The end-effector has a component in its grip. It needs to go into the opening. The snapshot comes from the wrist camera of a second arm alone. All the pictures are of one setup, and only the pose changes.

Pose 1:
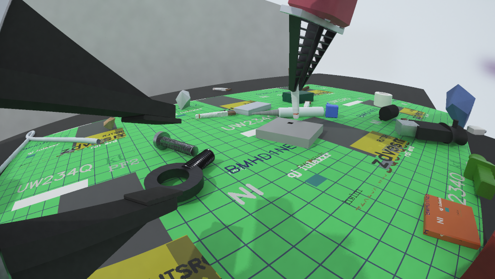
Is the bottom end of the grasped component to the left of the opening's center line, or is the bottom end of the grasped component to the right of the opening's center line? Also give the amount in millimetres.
5.5 mm right
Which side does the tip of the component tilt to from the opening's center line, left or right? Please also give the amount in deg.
5 degrees right
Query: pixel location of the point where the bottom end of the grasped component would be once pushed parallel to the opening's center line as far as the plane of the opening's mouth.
[296, 121]
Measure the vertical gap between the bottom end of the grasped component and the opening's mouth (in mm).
3.4

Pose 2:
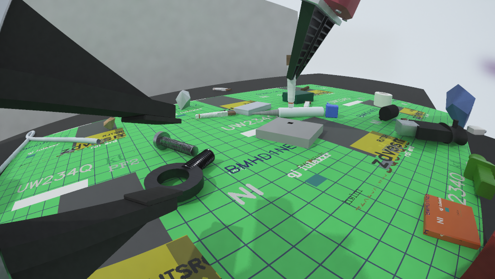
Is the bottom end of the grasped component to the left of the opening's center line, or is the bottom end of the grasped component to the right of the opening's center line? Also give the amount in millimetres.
0.0 mm
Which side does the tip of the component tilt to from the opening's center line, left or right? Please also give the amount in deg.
0 degrees
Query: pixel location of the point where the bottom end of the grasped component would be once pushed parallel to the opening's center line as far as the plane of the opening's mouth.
[290, 123]
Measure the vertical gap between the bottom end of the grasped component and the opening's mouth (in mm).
15.0

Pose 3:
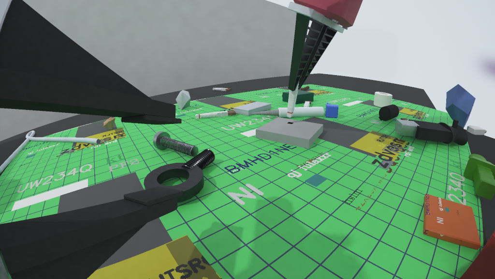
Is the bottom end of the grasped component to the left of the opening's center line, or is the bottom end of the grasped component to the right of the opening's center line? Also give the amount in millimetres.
1.1 mm left
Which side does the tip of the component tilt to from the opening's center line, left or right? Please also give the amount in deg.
7 degrees left
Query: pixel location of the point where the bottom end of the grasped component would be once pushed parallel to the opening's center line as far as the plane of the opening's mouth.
[289, 122]
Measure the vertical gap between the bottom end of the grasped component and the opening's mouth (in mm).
5.3

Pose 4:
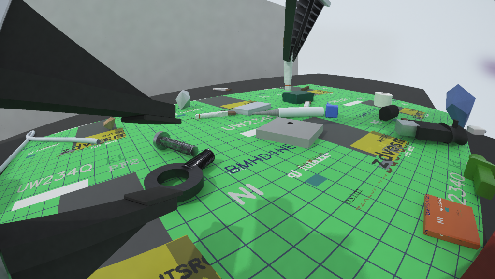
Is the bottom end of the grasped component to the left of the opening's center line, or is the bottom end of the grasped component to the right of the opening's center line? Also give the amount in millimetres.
3.6 mm left
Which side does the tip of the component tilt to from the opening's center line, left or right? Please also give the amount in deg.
1 degree left
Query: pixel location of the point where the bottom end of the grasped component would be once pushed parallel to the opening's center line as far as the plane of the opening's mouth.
[286, 122]
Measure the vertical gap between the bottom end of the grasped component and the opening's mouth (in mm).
31.1

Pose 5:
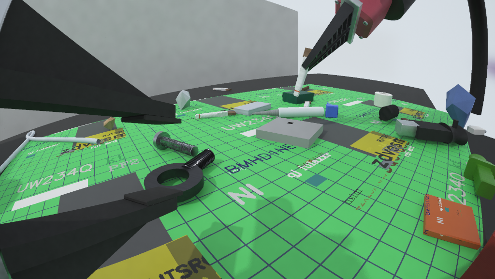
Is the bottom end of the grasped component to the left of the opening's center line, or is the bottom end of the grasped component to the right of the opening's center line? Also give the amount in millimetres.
4.2 mm right
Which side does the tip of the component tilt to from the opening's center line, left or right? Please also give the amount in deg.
16 degrees left
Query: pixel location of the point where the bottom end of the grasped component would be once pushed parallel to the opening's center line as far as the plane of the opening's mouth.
[294, 121]
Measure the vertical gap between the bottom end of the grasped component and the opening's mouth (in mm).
25.3

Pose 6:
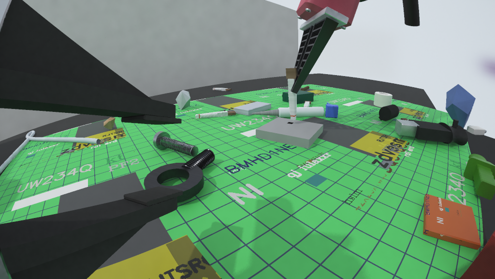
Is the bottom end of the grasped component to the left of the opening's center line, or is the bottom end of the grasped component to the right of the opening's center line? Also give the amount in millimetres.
2.8 mm right
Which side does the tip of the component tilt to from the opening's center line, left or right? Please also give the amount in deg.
4 degrees right
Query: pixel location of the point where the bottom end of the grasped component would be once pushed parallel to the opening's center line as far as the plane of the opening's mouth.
[293, 123]
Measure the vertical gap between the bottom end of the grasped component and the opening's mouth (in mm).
3.0

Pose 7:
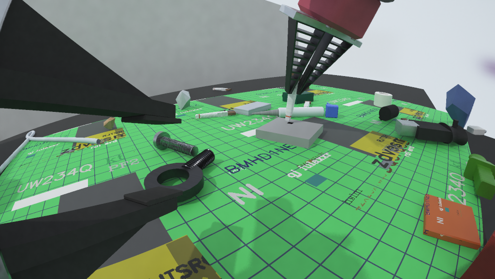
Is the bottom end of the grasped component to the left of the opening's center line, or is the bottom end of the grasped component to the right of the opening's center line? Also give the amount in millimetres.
2.8 mm left
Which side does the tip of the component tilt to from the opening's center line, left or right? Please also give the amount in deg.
8 degrees left
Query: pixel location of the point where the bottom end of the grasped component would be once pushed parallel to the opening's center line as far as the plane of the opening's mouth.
[287, 122]
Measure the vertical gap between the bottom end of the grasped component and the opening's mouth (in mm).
1.7

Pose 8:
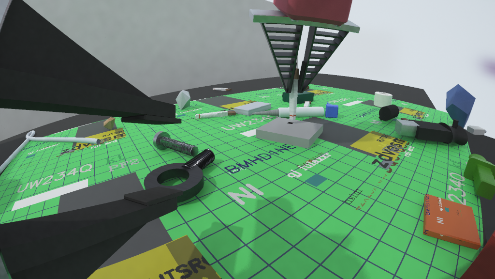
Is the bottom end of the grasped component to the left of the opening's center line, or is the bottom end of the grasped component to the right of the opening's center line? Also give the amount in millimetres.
1.9 mm right
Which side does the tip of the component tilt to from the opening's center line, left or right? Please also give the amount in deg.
0 degrees
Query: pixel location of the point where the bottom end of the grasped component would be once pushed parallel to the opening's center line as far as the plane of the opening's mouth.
[292, 123]
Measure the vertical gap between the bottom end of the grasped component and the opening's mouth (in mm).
2.9
